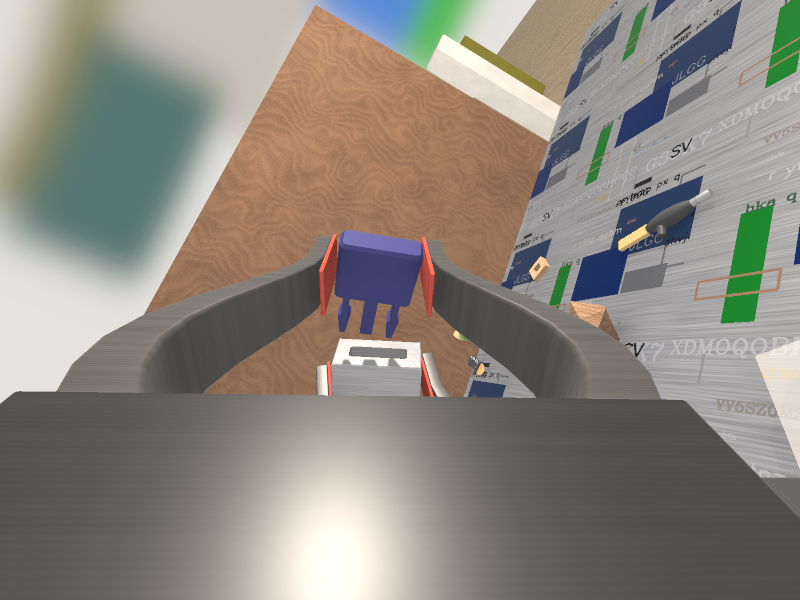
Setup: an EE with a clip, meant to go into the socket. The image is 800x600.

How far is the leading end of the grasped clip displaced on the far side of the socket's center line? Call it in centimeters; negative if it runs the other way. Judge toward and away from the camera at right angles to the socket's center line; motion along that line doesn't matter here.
-0.24
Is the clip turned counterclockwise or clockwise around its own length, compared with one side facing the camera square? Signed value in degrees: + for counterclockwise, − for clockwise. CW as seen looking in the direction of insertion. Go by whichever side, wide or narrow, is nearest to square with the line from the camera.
4
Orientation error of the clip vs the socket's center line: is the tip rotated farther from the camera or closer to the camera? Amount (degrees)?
farther, 20 degrees
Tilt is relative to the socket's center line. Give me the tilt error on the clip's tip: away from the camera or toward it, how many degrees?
Away from the camera, 20°
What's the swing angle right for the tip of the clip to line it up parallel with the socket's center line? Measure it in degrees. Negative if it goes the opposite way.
7
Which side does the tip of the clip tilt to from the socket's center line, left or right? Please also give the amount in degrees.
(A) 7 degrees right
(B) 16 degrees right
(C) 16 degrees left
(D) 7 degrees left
D
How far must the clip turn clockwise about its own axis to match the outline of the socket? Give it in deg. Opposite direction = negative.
3
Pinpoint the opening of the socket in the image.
(378, 352)
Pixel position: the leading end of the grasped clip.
(365, 328)
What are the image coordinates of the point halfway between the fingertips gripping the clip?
(379, 254)
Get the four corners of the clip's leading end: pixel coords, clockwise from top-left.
(340, 319), (391, 326), (391, 338), (338, 331)
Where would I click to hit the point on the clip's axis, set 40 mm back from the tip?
(382, 245)
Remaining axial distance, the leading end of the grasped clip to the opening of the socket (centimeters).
1.20 cm
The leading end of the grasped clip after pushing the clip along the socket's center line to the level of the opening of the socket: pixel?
(365, 355)
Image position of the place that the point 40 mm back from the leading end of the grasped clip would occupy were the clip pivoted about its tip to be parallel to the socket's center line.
(366, 223)
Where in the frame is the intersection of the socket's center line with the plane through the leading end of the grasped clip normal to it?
(378, 325)
